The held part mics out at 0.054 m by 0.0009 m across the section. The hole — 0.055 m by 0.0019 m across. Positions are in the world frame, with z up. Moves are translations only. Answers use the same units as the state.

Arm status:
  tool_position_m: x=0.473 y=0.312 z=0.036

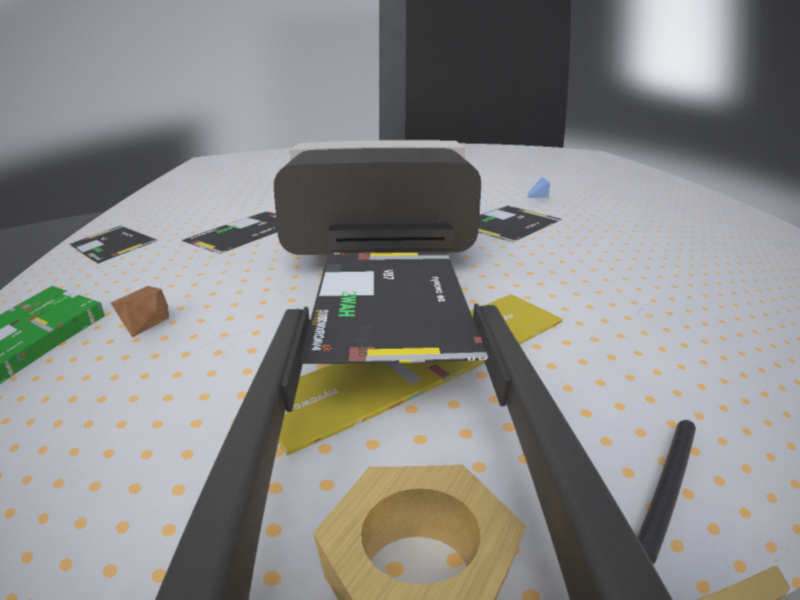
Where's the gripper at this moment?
x=0.473 y=0.312 z=0.036
